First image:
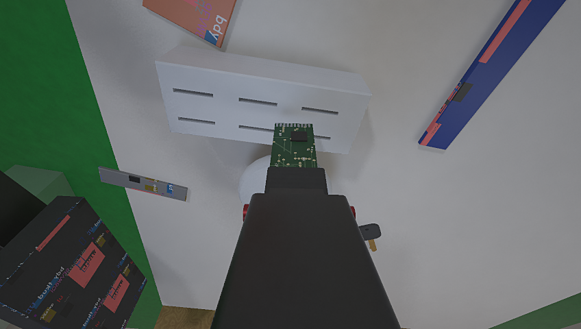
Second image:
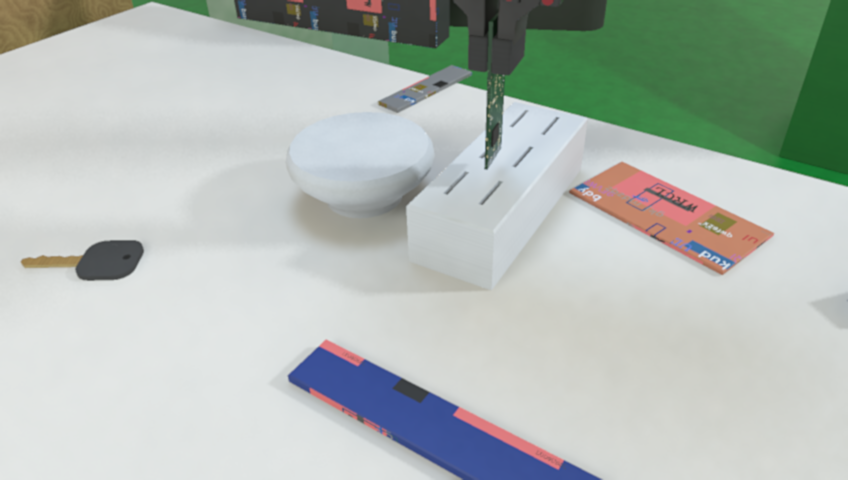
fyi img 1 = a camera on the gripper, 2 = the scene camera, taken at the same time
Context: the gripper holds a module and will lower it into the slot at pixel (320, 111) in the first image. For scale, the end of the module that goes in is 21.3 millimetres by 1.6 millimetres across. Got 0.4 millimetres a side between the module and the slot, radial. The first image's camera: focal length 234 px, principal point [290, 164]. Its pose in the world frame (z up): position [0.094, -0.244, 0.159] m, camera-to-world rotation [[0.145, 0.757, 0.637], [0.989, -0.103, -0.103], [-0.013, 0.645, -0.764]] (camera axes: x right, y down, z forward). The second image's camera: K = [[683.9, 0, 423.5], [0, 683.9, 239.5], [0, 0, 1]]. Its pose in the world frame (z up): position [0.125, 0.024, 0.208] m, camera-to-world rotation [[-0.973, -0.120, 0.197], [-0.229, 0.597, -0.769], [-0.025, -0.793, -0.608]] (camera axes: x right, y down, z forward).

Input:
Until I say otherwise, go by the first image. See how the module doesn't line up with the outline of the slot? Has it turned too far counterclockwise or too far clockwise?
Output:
counterclockwise
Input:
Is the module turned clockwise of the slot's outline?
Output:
No.
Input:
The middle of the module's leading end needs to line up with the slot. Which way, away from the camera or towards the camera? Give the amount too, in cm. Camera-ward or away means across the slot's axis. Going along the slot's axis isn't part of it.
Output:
0.21 cm towards
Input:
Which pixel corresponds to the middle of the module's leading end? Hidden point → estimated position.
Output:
[293, 124]
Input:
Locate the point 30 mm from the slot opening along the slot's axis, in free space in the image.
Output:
[325, 140]
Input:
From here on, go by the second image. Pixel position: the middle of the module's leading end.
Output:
[493, 158]
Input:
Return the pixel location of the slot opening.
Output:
[490, 192]
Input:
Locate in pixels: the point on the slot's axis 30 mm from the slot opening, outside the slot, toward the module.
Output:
[493, 134]
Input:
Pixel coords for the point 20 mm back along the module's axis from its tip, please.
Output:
[494, 120]
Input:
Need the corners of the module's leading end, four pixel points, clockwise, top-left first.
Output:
[498, 147], [501, 148], [487, 170], [484, 169]
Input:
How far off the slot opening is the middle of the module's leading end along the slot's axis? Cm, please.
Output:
0.85 cm
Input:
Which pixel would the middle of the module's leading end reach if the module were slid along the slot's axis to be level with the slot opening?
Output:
[492, 174]
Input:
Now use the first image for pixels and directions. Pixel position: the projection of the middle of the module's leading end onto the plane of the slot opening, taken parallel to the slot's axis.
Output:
[293, 117]
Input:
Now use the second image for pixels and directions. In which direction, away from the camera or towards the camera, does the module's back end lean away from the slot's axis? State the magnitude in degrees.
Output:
0°
